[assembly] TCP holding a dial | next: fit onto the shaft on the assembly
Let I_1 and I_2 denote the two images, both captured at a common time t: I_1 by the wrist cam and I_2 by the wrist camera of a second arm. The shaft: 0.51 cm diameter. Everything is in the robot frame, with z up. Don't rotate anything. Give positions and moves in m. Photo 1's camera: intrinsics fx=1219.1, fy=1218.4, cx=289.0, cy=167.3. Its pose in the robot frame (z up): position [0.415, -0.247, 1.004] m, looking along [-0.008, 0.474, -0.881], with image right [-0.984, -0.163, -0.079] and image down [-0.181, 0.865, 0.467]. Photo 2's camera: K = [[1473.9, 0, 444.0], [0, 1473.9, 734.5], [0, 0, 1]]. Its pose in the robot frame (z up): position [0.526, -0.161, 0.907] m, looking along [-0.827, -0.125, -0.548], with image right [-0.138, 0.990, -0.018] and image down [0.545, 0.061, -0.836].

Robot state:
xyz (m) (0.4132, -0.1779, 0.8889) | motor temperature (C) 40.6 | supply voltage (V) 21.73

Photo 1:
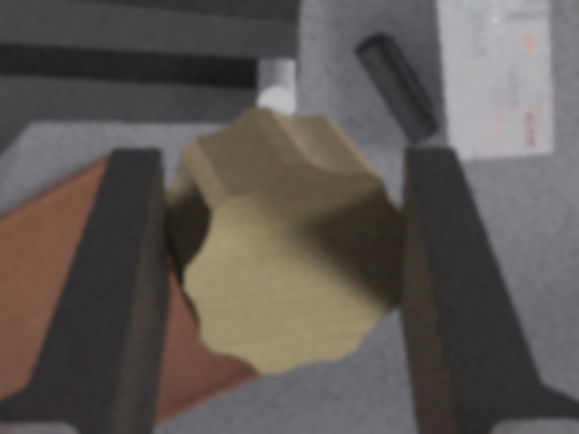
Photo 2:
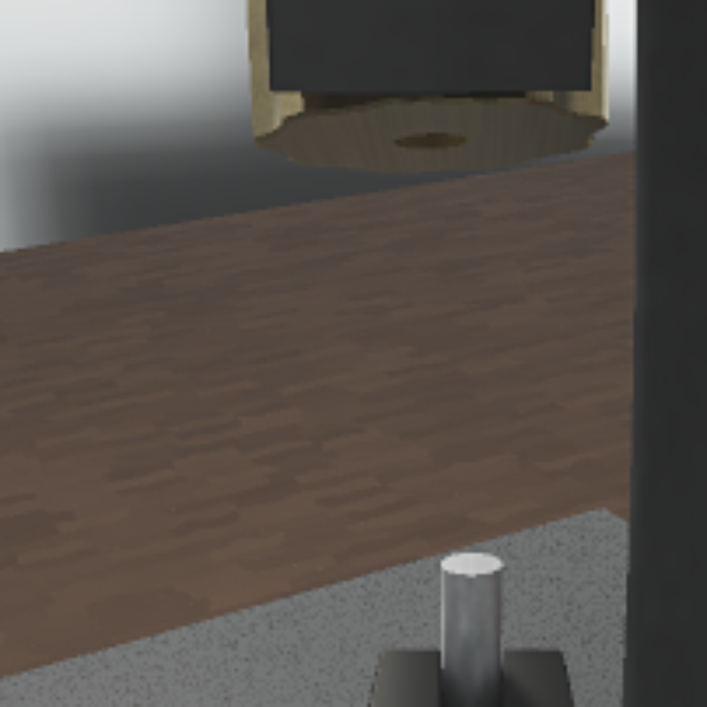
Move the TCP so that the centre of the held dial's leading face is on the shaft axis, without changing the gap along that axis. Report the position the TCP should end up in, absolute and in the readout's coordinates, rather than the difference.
(0.4108, -0.1753, 0.8887)
